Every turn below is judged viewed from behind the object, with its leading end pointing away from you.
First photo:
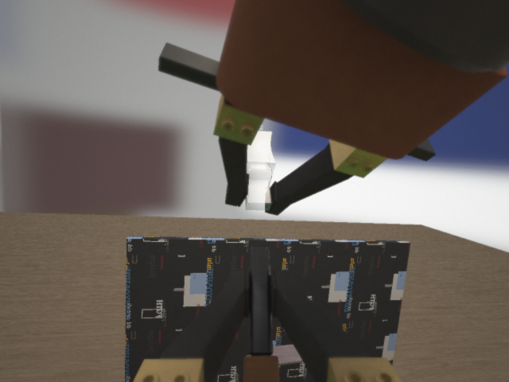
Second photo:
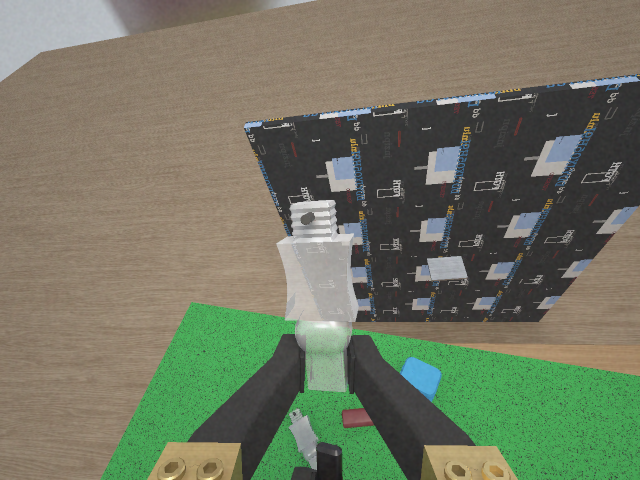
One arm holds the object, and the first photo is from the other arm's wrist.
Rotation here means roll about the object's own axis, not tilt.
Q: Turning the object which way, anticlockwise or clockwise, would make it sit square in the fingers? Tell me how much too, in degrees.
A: anticlockwise, 13°
